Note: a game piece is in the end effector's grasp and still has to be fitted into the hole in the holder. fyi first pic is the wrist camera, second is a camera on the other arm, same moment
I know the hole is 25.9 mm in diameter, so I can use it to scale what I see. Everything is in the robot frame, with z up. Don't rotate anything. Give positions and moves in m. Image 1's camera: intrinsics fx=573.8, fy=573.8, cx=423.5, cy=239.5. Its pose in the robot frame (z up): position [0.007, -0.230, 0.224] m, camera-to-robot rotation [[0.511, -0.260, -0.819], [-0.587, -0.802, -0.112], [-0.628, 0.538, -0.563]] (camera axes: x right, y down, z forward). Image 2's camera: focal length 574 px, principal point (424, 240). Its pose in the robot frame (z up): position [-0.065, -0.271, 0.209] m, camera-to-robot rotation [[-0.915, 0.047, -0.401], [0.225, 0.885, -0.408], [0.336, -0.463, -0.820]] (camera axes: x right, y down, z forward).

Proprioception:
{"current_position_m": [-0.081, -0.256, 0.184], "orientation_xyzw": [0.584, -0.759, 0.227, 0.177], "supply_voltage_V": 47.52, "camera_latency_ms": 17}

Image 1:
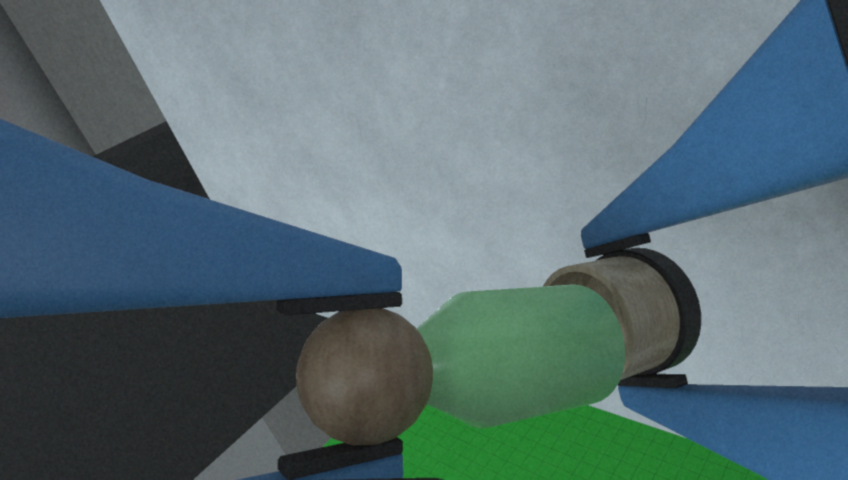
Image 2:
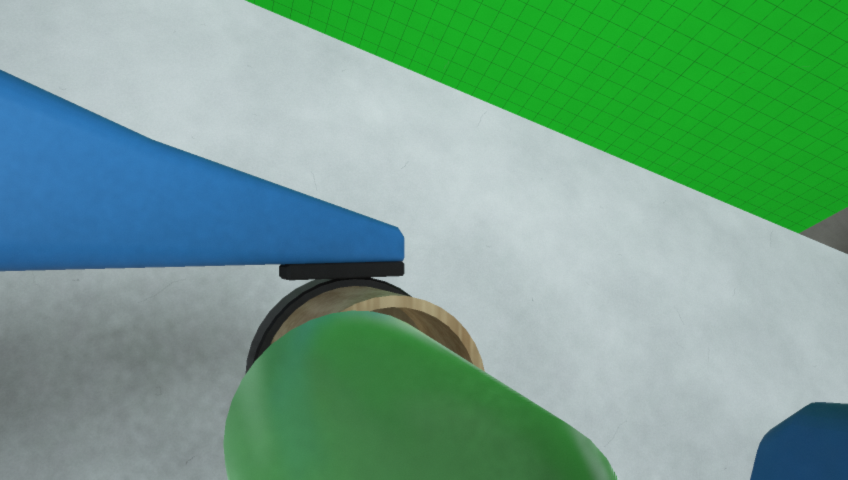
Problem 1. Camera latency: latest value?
17 ms

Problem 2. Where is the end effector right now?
[-0.081, -0.256, 0.184]

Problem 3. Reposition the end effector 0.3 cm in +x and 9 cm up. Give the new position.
[-0.078, -0.256, 0.274]
